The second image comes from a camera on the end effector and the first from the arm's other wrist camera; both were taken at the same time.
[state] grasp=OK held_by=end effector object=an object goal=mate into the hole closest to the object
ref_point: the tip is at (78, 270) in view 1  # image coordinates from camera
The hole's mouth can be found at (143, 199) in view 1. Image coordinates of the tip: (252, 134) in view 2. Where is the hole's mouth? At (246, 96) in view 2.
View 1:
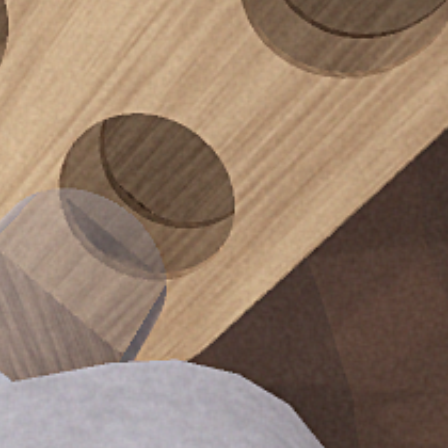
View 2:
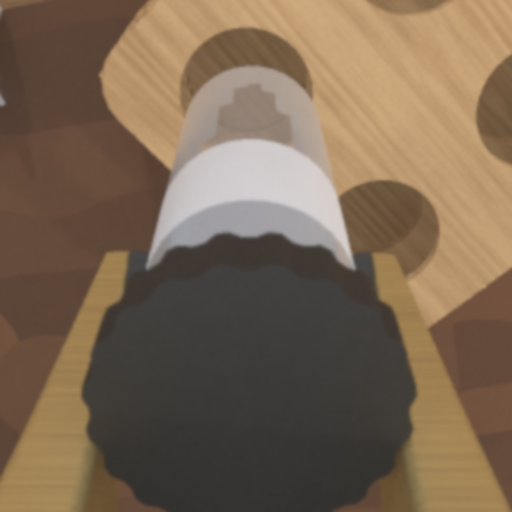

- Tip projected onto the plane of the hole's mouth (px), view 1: (138, 192)

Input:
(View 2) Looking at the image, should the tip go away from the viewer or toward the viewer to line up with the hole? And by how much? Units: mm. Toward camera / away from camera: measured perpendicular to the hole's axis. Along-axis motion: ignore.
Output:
Away, 0.7 mm
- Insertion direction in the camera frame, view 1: [0.42, -0.43, 0.79]

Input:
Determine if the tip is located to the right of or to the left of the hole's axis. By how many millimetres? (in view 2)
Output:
Right, 1.3 mm

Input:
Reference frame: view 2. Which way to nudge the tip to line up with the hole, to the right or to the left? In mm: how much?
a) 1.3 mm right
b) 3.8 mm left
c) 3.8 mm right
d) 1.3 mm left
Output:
d
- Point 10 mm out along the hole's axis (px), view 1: (124, 225)
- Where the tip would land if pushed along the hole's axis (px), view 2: (252, 93)
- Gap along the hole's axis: 28.3 mm
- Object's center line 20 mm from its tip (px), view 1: (24, 341)
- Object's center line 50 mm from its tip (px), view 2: (251, 250)
